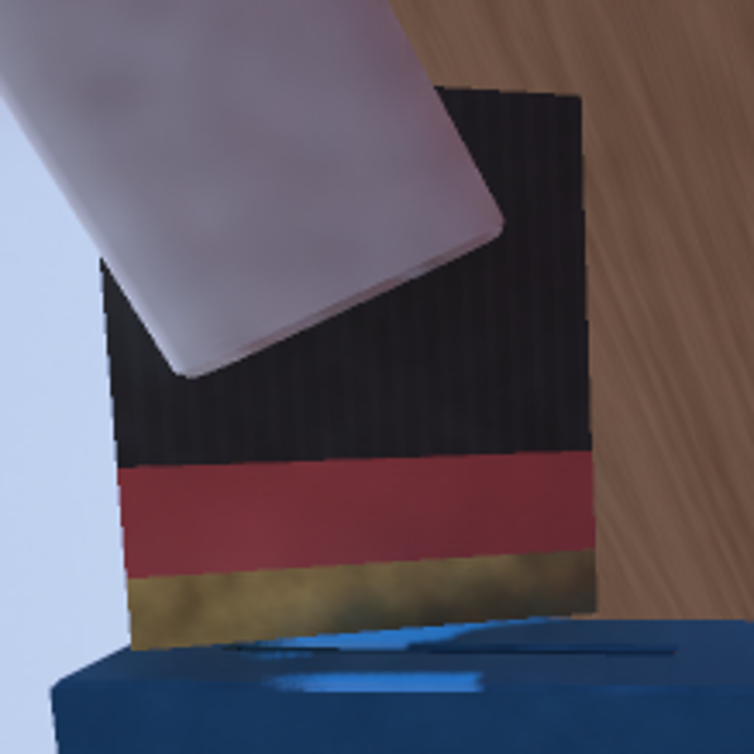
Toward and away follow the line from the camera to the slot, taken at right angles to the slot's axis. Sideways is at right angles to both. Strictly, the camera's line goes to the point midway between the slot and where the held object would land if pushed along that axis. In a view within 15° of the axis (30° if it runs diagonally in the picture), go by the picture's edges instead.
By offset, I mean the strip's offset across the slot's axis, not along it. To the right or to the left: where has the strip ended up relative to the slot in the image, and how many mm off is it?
To the left, 4 mm
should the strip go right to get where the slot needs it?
yes
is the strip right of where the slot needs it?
no
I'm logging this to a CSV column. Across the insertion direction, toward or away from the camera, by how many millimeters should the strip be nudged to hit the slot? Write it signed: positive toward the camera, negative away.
2
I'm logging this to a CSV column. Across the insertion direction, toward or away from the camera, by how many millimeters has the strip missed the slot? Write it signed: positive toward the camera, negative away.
-2
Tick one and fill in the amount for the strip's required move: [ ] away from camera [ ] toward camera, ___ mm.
Toward camera, 2 mm
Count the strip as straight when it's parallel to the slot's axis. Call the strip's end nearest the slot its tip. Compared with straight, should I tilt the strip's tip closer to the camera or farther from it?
Farther from the camera.
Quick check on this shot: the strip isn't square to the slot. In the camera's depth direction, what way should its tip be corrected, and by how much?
Away from the camera, 2°
